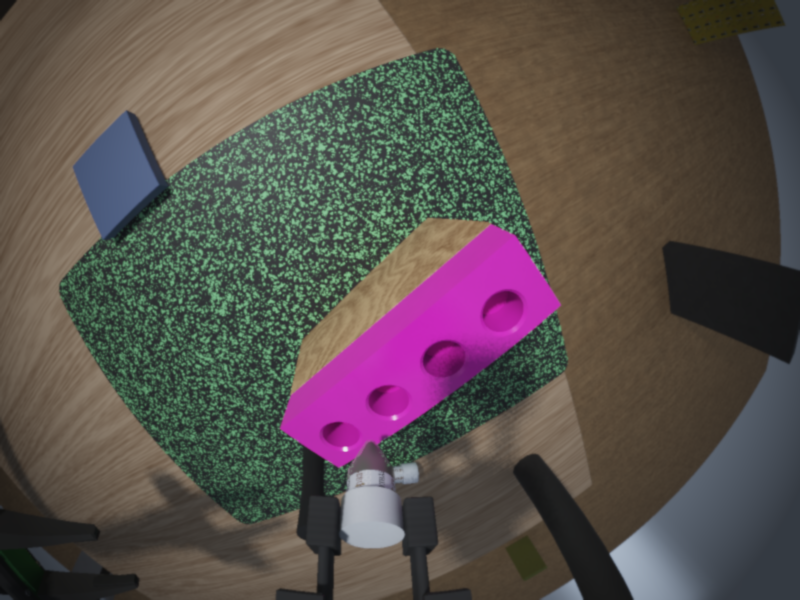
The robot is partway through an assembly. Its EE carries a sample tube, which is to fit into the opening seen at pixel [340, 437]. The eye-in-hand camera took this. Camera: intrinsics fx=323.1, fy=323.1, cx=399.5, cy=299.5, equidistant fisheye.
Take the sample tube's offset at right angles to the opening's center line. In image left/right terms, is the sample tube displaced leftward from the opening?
No

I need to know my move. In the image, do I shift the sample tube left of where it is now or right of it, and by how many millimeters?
Left of it, 14.5 mm

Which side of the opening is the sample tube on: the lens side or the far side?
the lens side

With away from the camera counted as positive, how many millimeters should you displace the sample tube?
14.8 mm

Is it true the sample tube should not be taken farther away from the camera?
No
